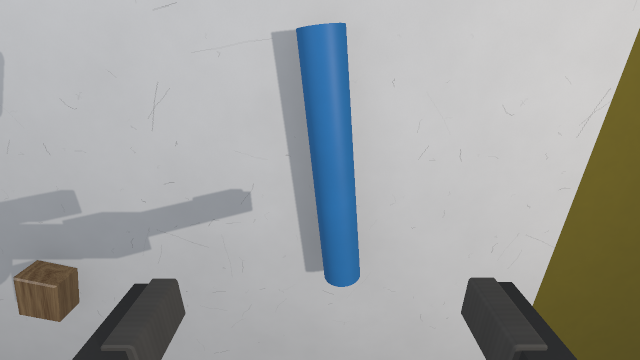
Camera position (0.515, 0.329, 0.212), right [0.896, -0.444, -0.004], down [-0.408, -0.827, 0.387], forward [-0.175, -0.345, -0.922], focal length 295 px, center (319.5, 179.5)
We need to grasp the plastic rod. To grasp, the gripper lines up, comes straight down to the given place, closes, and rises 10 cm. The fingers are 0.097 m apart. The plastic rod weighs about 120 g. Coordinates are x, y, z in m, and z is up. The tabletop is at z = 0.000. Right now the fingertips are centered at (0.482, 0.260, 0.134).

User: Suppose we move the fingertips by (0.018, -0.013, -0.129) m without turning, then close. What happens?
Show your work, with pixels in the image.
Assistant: Open fingertips: (286, 171) and (415, 171)
Their height above the table: 0.005 m
Way in: clear.
The fingers overlap it by 0.025 m from their tips.
Width at the pads: 0.030 m
Once gripped, the pads press on it head-on.
Weight: about 120 g
Center of mass: (333, 171), 0.004 m horizontally from the middle of where it's gripped
The pads can hold that.
Answer: It's held firmly, and lifts cleanly.

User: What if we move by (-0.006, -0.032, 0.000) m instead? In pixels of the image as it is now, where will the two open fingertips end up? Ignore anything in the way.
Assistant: (219, 359) and (470, 359)

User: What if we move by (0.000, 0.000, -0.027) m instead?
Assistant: (209, 248) and (435, 247)

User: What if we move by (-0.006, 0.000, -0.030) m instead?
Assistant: (201, 249) and (420, 248)
